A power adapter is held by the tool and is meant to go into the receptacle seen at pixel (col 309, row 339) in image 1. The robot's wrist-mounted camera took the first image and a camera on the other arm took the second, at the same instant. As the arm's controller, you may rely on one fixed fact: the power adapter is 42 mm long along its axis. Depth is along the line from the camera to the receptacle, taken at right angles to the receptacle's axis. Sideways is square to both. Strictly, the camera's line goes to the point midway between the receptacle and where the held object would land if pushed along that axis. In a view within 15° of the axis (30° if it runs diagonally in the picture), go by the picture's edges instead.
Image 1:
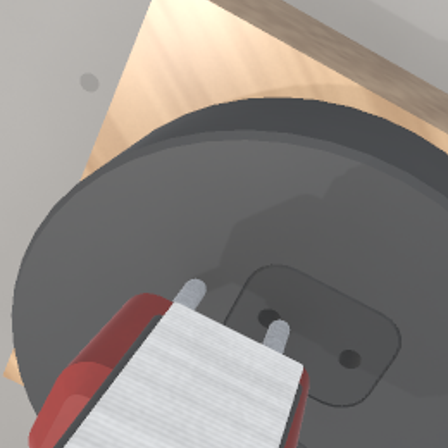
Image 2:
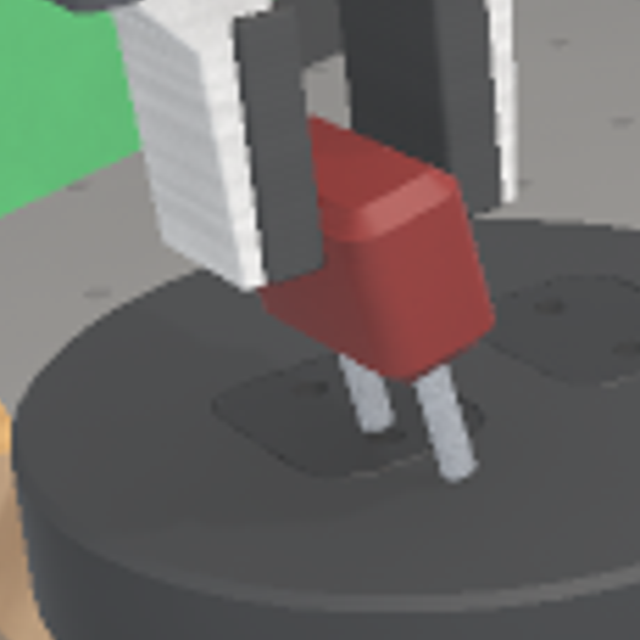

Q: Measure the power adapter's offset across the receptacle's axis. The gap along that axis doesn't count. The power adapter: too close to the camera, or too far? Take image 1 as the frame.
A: Too close
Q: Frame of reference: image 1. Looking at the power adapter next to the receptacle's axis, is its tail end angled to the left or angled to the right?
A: right
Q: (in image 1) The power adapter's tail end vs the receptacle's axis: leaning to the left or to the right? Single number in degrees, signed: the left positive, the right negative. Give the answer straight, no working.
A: -2
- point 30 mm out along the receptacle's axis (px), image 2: (328, 201)
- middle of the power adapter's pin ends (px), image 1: (238, 308)
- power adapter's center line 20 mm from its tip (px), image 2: (378, 316)
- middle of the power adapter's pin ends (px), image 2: (418, 447)
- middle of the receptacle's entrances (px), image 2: (347, 412)
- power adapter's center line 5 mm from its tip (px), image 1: (231, 321)
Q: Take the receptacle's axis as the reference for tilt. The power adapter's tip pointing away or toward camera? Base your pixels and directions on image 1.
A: away
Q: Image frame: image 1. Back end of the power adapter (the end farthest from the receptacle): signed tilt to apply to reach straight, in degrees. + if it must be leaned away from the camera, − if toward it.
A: 12°
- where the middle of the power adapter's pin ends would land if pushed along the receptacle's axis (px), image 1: (239, 306)
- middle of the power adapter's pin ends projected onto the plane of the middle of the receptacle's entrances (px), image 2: (418, 452)
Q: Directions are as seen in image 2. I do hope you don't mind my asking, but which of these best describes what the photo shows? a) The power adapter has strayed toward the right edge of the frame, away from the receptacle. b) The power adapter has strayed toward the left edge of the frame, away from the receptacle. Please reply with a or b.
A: a
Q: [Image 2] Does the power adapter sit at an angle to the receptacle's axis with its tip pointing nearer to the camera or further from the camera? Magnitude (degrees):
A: 5 deg further
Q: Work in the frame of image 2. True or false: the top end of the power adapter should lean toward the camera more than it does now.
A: False
